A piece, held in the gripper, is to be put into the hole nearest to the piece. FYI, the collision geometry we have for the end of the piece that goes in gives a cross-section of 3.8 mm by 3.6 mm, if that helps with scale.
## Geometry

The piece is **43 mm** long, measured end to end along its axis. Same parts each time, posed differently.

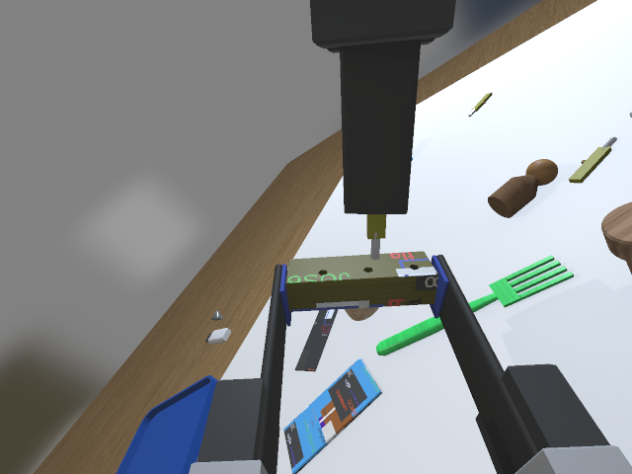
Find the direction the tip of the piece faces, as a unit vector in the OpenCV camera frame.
[0.07, 0.88, 0.47]
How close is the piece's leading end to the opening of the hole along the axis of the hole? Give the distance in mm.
5.7 mm

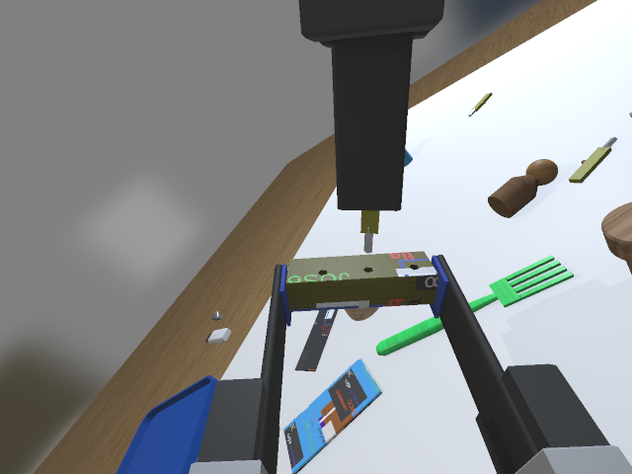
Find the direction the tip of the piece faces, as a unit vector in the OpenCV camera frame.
[0.05, 0.83, 0.55]
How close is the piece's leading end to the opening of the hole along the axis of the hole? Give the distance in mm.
7.7 mm

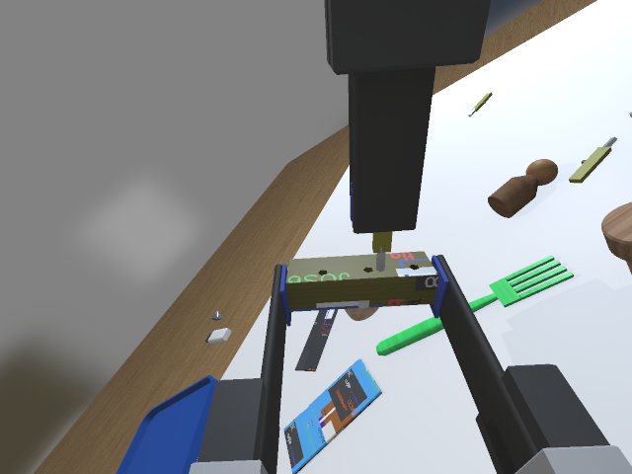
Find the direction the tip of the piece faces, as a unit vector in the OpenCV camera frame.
[0.07, 0.83, 0.55]
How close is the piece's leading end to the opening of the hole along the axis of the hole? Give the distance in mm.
0.3 mm

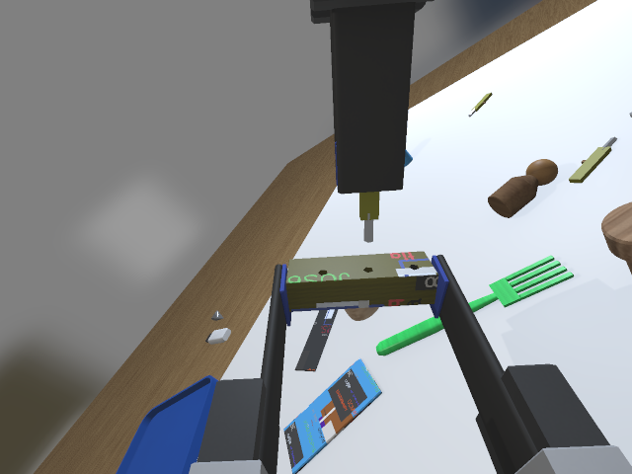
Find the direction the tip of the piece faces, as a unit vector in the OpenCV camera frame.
[0.07, 0.88, 0.47]
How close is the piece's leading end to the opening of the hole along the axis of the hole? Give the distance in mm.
14.7 mm

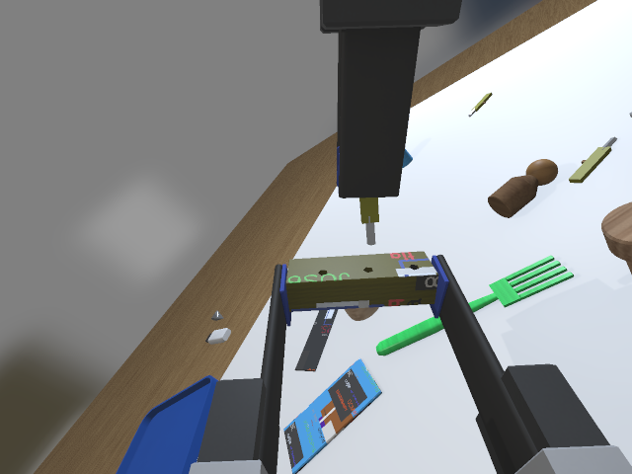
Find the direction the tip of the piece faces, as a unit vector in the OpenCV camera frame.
[0.13, 0.92, 0.37]
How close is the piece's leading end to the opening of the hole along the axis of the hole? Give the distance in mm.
10.5 mm

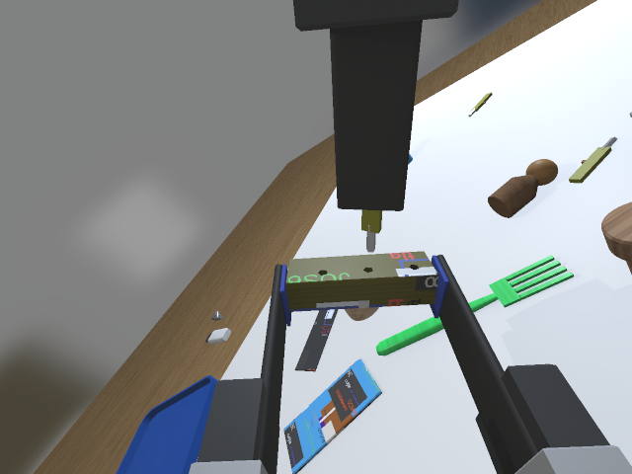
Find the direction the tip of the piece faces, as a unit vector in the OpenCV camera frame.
[0.08, 0.82, 0.57]
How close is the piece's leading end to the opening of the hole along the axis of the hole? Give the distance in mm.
10.5 mm

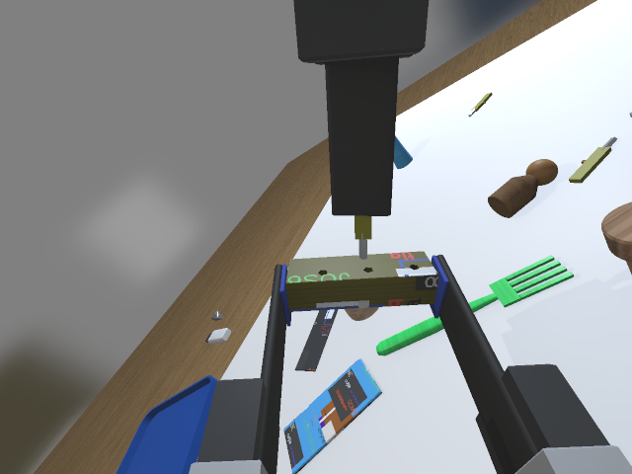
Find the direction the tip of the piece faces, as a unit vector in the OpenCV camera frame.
[0.08, 0.88, 0.46]
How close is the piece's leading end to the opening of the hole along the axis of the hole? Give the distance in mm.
2.4 mm

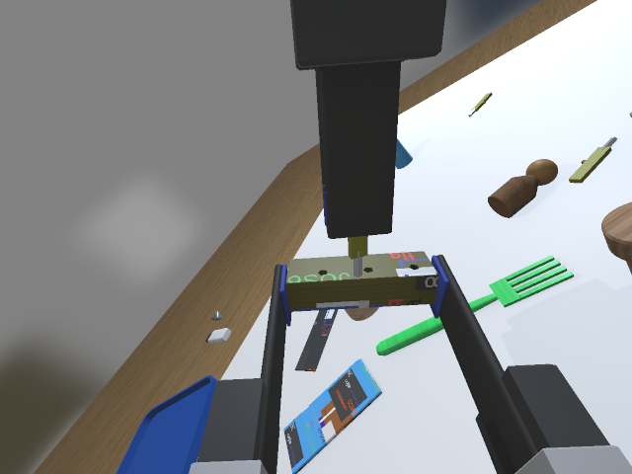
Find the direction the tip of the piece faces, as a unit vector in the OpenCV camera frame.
[0.07, 0.85, 0.52]
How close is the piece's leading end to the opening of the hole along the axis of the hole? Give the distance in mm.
0.7 mm
